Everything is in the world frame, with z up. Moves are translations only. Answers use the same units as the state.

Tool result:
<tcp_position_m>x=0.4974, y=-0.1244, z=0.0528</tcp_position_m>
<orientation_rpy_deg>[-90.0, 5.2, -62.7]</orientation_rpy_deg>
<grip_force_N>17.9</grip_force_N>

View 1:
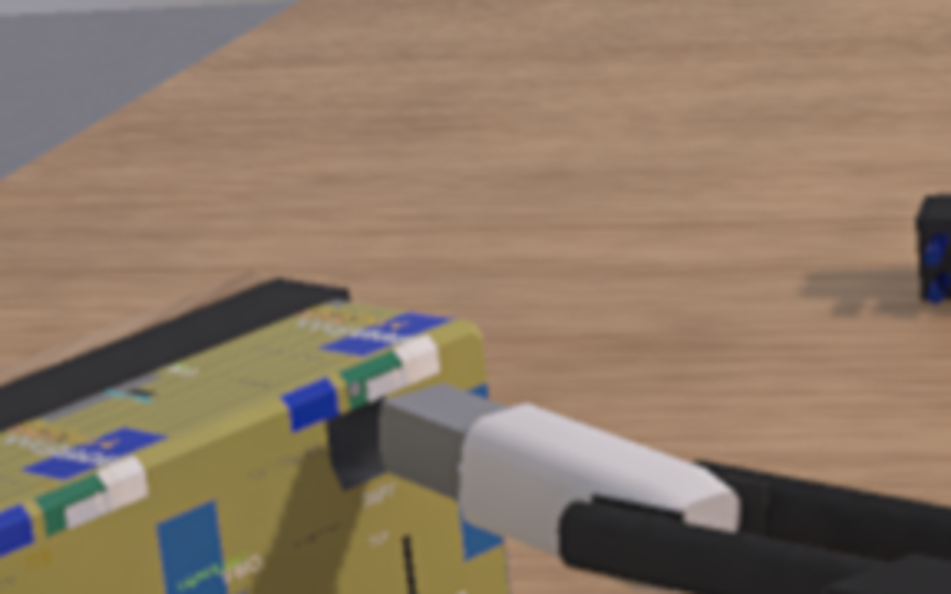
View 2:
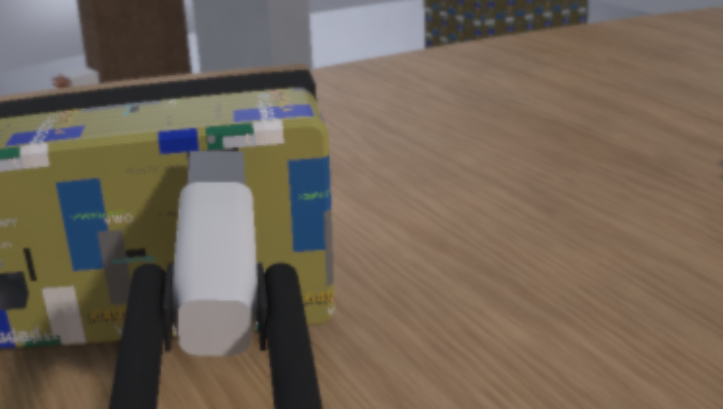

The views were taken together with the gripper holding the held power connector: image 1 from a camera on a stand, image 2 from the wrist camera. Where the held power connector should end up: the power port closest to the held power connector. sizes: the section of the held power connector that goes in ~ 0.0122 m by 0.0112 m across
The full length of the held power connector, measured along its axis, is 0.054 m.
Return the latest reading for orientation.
[-90.0, 5.2, -62.7]
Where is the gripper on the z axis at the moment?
0.0528 m
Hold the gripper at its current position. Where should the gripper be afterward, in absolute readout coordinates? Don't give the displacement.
x=0.4974, y=-0.1244, z=0.0528
